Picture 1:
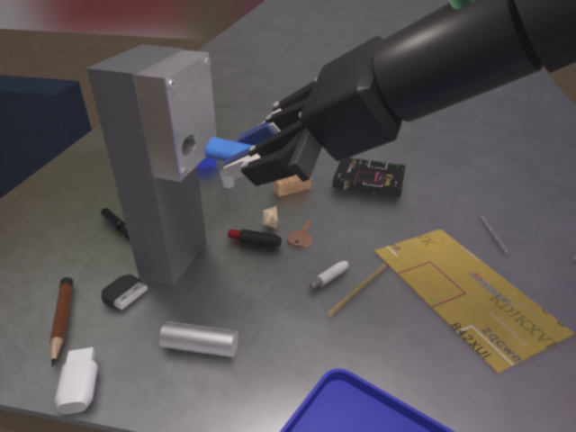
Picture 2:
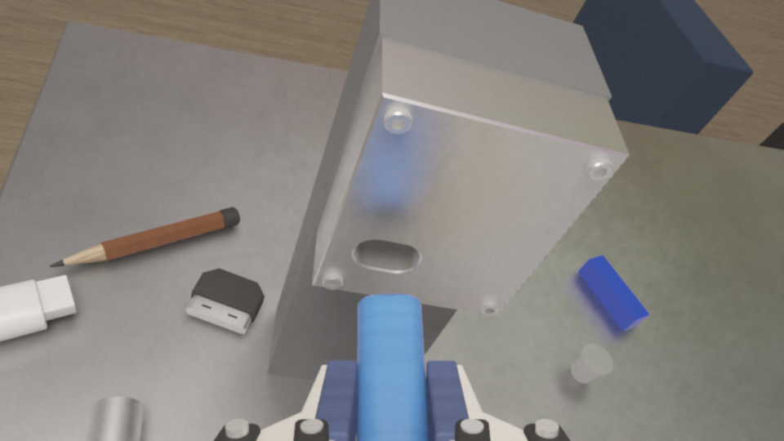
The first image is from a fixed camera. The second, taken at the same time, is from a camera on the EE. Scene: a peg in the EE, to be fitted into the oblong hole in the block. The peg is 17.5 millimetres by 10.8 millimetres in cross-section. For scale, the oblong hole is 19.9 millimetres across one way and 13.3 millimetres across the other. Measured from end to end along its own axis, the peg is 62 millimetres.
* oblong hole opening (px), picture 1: (189, 145)
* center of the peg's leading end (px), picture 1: (209, 147)
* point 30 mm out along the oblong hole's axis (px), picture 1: (225, 151)
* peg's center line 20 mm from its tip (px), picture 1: (234, 152)
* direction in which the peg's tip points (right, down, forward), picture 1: [-0.96, -0.23, 0.17]
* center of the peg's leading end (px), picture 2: (389, 302)
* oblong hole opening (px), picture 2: (386, 257)
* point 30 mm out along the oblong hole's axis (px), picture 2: (387, 347)
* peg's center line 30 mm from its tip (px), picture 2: (392, 410)
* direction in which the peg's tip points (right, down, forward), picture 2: [-0.03, -0.81, 0.59]
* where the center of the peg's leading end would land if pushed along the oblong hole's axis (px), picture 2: (389, 255)
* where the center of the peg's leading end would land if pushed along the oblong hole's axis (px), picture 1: (189, 144)
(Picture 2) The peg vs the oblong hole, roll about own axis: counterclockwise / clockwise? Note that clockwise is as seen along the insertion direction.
counterclockwise
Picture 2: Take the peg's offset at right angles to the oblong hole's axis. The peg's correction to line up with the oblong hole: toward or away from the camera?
Away
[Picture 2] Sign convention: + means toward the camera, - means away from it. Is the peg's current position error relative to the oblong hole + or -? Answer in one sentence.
The error is +.
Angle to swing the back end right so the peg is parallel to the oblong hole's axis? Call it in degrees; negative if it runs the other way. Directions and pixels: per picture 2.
-1
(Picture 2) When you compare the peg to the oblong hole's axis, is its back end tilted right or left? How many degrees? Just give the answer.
right, 1 degree
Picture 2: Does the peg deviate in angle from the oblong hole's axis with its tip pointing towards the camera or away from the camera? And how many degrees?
towards, 5 degrees
